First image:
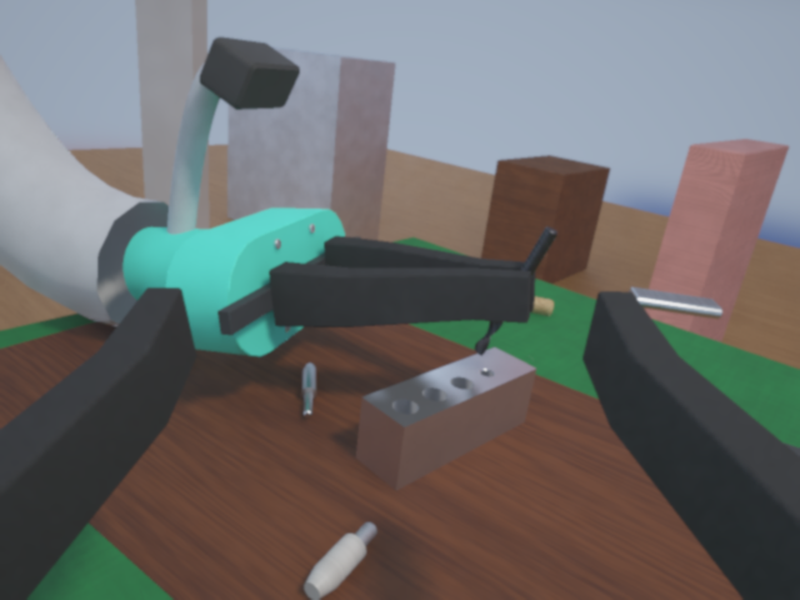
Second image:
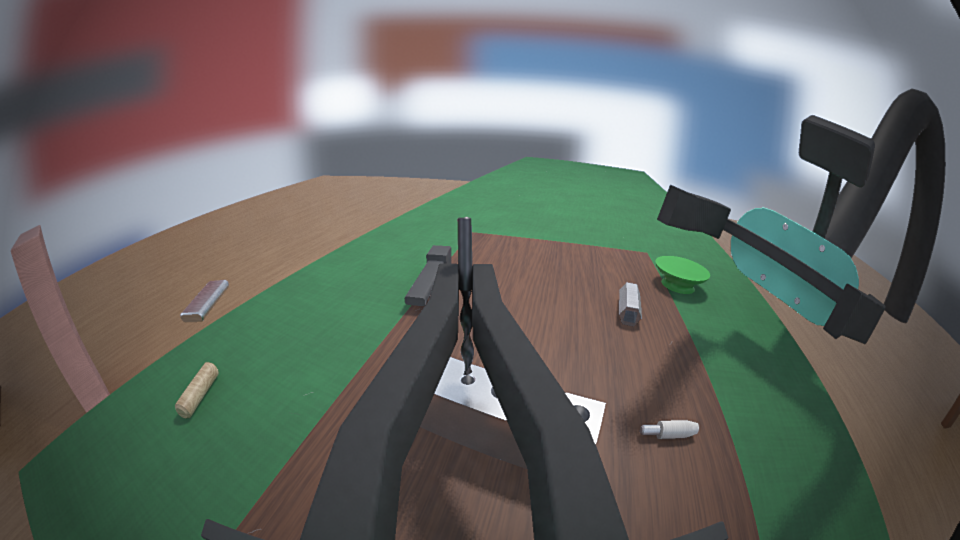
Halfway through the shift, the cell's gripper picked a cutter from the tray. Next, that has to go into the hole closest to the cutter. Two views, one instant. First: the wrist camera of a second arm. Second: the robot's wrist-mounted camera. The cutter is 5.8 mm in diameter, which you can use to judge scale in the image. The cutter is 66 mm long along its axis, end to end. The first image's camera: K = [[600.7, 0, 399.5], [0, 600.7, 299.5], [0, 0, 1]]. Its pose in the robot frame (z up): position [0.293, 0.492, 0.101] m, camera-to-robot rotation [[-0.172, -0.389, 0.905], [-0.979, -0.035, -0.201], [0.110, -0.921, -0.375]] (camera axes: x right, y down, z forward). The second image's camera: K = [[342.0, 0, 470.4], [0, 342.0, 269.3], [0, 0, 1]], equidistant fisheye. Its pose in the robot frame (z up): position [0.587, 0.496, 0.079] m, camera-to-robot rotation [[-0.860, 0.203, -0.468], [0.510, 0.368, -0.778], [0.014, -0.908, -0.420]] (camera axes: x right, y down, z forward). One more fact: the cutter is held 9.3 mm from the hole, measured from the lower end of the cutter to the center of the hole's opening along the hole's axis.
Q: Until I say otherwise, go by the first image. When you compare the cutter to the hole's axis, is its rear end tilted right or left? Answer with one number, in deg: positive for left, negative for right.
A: -19
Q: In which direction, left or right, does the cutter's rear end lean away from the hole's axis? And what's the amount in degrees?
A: right, 19°
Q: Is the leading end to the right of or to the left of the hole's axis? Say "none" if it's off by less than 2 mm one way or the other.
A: left
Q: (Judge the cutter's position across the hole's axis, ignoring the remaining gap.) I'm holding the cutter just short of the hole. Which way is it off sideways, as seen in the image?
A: Left.
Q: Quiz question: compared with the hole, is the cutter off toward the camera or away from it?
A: Away from it
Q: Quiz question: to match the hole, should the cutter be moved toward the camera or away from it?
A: Toward it
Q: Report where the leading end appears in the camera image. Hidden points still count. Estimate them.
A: (478, 352)
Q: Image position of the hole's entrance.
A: (486, 372)
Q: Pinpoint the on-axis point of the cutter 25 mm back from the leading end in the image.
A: (504, 309)
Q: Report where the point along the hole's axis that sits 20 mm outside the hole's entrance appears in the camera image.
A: (494, 334)
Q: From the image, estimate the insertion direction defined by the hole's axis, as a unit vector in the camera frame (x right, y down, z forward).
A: [-0.11, 0.92, 0.37]
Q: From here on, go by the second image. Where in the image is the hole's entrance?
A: (467, 379)
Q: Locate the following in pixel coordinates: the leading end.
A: (467, 373)
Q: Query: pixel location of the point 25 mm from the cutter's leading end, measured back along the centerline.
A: (466, 317)
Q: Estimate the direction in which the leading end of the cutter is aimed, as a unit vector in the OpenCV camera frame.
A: [0.02, 0.99, 0.11]
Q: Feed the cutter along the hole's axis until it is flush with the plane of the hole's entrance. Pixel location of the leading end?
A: (467, 388)
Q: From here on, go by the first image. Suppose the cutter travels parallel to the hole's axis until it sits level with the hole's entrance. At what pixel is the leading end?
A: (474, 369)
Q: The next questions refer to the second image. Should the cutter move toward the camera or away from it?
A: away
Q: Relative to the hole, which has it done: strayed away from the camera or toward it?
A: toward
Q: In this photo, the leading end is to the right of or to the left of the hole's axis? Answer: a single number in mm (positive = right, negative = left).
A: 0
